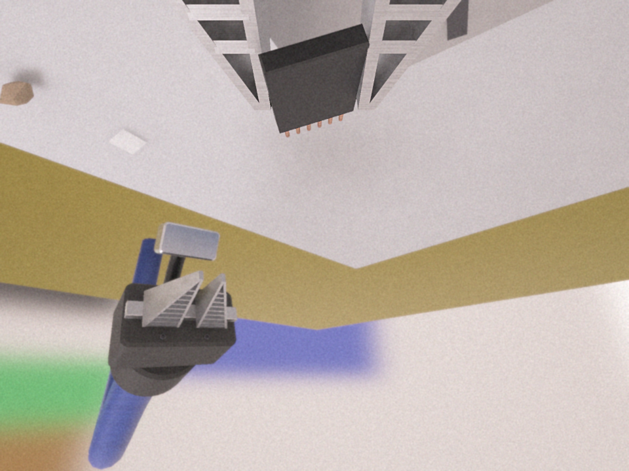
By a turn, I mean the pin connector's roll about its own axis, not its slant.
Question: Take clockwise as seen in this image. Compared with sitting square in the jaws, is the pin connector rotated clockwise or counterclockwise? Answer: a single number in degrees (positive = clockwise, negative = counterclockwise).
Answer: -18
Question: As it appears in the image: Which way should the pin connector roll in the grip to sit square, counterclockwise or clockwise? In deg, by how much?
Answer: 18° clockwise
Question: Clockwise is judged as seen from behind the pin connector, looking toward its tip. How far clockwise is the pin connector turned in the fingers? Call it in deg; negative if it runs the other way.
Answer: -18
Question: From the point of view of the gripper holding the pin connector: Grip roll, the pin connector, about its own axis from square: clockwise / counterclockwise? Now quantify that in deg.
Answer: 18° counterclockwise
